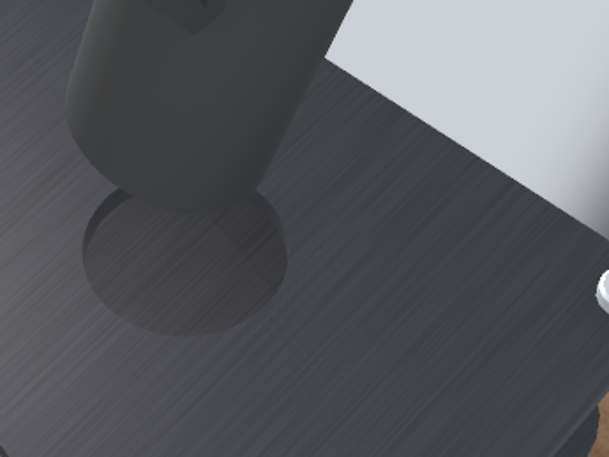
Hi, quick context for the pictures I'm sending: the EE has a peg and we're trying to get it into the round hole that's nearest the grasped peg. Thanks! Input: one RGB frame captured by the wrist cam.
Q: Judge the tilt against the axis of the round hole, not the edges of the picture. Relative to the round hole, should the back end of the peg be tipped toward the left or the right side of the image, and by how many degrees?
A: Toward the left side, 20.1 degrees

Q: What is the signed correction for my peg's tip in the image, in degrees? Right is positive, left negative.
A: 20.1°

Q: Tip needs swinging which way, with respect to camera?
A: Away from the camera.

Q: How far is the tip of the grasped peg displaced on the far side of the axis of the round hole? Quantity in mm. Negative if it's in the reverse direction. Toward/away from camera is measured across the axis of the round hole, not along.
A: -0.2

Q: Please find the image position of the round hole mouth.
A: [185, 249]

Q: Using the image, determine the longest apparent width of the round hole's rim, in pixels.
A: 207 px

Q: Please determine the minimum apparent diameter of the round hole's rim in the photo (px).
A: 167 px

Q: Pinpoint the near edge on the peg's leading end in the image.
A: [173, 211]

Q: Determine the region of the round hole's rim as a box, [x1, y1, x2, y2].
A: [82, 167, 288, 336]

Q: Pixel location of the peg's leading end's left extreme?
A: [64, 104]

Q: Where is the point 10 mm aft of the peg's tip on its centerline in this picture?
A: [199, 52]

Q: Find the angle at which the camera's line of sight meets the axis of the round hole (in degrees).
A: 38.9 degrees

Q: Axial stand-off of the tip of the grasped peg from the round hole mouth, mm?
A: 18.8 mm

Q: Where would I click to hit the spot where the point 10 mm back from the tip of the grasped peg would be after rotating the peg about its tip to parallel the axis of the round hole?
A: [163, 51]

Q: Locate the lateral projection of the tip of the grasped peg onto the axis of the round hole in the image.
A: [180, 127]

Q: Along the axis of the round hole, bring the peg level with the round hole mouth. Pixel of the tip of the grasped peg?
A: [174, 251]
